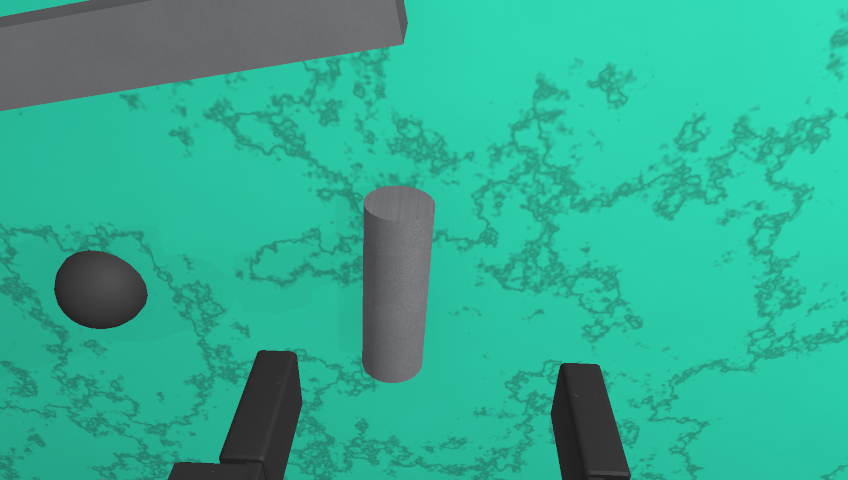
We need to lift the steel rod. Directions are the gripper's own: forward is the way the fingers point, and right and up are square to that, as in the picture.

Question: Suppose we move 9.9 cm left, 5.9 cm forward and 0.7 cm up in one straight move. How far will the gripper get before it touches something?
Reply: All the way

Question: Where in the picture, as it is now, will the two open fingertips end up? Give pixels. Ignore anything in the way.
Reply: (18, 210) and (210, 217)
